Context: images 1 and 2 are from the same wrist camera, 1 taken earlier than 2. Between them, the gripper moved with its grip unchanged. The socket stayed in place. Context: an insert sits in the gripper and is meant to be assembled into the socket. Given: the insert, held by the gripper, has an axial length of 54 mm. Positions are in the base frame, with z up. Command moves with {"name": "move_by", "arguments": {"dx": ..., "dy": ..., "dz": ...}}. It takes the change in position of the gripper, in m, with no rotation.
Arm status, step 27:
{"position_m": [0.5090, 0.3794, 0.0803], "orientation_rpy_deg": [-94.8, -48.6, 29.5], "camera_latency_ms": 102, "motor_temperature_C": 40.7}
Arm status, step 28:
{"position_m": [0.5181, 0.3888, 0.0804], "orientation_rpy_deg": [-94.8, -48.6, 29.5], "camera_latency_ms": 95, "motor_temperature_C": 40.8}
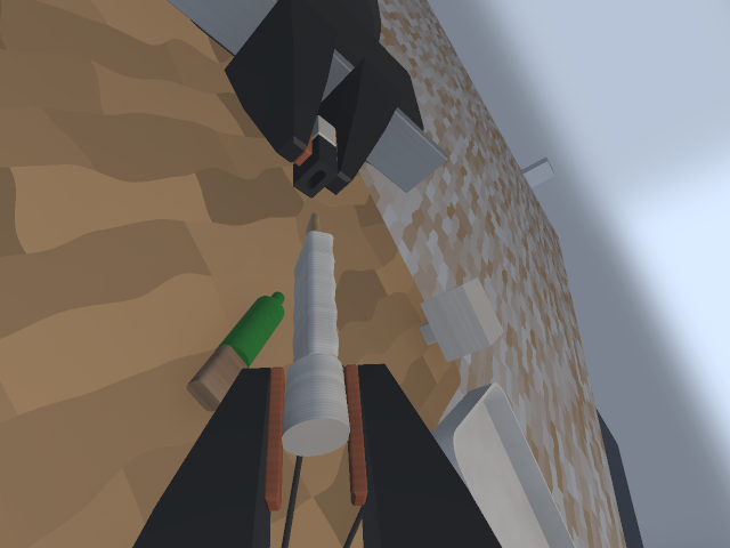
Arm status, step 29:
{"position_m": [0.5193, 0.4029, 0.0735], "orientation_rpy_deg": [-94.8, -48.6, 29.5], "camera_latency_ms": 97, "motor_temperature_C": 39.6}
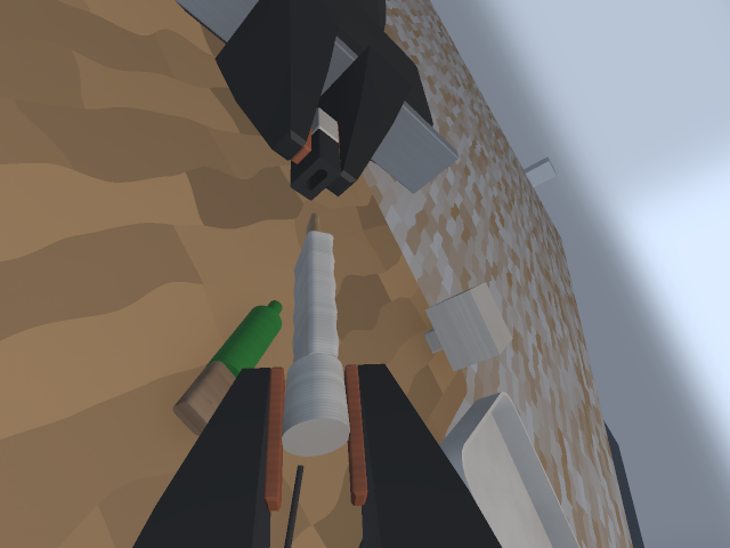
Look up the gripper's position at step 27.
[0.5090, 0.3794, 0.0803]
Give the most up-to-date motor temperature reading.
39.6 C
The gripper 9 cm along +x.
{"name": "move_by", "arguments": {"dx": 0.0900, "dy": 0.0000, "dz": 0.0000}}
